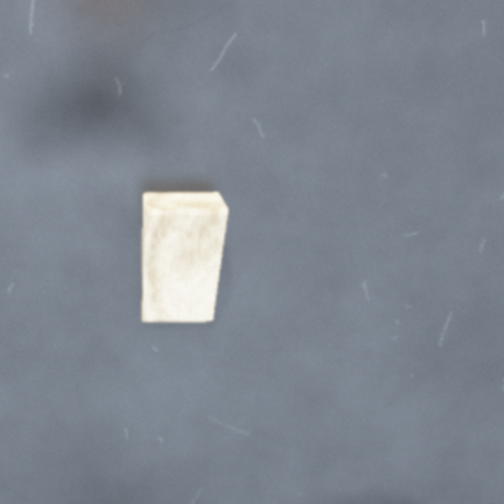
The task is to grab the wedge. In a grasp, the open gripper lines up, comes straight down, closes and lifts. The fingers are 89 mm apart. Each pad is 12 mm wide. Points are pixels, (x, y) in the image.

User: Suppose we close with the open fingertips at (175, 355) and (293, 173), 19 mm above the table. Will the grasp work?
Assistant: No
